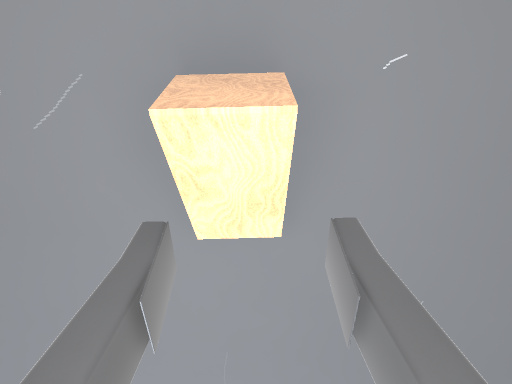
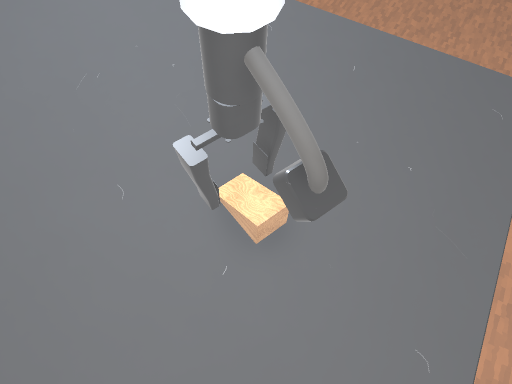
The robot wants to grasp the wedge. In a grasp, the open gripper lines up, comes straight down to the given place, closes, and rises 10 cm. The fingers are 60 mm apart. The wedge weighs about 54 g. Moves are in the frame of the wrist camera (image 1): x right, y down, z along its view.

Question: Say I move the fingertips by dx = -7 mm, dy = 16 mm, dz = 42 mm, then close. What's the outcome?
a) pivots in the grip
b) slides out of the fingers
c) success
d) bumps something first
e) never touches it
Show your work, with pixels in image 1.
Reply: Open fingertips: (179, 264) and (296, 262)
Their height above the table: 14 mm
Way in: clear.
Between the pads: nothing. They close 9 mm short of it.
Answer: e

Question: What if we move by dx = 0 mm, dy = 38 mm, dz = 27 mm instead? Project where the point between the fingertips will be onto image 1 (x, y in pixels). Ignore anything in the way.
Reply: (251, 317)

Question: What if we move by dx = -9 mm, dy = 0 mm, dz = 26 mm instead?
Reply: (232, 235)
